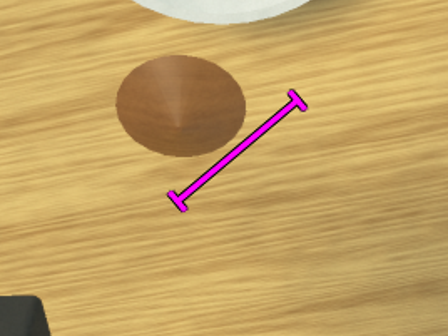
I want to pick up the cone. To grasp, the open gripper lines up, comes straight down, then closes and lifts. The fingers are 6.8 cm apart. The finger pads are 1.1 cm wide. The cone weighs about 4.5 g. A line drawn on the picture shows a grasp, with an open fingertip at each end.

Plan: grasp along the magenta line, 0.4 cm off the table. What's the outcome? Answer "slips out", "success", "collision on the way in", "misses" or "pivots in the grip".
misses
